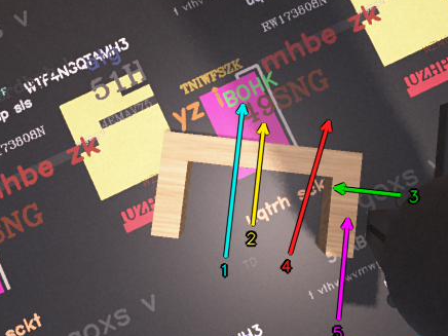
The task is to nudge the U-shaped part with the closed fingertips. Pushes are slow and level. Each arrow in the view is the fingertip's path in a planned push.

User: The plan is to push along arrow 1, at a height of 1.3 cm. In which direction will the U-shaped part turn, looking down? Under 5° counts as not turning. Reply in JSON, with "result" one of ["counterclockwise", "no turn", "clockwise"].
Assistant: {"result": "clockwise"}
